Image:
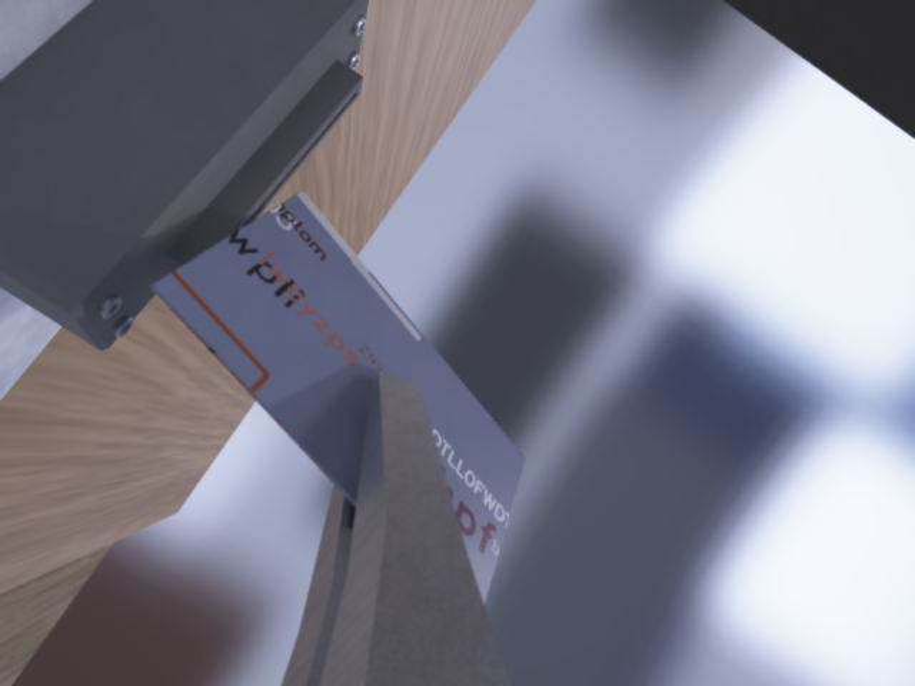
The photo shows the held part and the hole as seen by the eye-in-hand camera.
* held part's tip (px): (238, 230)
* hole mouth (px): (286, 176)
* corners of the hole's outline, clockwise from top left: (356, 91), (355, 96), (208, 272), (207, 268)
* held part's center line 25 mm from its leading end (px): (323, 327)
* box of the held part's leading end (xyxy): [154, 191, 299, 283]
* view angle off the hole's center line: 75 deg
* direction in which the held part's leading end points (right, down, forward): [-0.62, -0.75, -0.23]
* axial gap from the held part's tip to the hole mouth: 0.15 cm
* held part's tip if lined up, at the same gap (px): (292, 180)
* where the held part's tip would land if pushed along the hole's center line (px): (232, 225)

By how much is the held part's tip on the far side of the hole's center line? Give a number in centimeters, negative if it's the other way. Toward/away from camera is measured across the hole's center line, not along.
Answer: -1.31

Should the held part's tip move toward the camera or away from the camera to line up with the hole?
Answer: away

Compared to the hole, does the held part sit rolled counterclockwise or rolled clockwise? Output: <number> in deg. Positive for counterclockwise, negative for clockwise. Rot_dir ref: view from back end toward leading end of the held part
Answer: -36

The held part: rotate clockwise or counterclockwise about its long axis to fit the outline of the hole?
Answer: counterclockwise

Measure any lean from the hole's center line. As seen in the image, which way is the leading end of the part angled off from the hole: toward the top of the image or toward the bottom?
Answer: top

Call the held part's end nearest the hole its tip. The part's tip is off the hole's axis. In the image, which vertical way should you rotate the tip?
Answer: Down

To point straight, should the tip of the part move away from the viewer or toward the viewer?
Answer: away

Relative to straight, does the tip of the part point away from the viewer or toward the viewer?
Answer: toward
